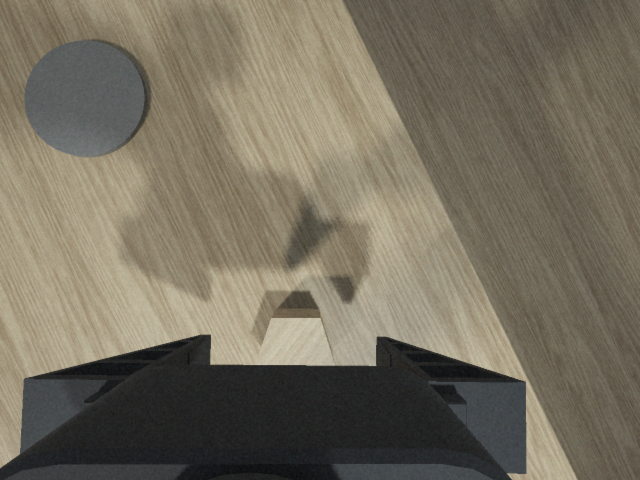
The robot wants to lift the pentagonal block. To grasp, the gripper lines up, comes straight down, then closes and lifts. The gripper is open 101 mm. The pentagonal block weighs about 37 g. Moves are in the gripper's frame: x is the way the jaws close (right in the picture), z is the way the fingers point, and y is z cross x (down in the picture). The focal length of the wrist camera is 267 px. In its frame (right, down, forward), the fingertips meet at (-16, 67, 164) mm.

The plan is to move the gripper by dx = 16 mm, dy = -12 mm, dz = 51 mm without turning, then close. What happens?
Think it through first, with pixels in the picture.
Open fingertips: (255, 310) and (380, 312)
Their height above the table: 3 mm
Way in: clear.
The fingers overlap it by 26 mm from their tips.
Width at the pads: 39 mm
Once gripped, the pads press on it about 20° from head-on.
Weight: about 37 g
Center of mass: (296, 344), 21 mm horizontally from the middle of where it's gripped
The pads can hold that.
Answer: It's held firmly, and lifts cleanly.
